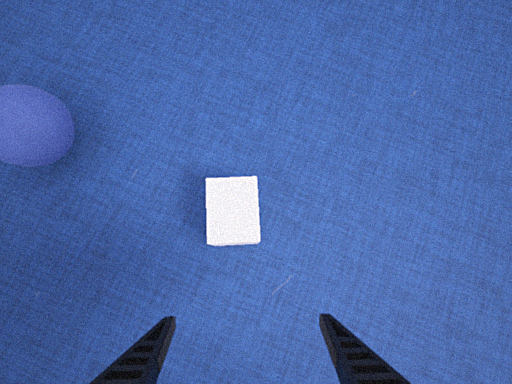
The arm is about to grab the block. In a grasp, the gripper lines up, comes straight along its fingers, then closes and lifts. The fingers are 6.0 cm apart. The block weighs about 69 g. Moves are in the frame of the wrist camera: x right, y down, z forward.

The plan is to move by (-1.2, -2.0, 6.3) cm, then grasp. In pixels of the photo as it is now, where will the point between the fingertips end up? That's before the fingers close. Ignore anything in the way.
(231, 244)

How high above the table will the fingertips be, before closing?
5.6 cm

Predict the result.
The fingers miss it, and close on air.

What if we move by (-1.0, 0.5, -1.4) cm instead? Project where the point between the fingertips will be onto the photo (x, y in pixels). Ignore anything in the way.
(220, 350)

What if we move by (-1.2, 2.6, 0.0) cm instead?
(220, 383)

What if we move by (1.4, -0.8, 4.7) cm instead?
(274, 271)

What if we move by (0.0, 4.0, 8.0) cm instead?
(251, 327)

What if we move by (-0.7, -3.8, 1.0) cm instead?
(232, 226)

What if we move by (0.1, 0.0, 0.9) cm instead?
(251, 311)
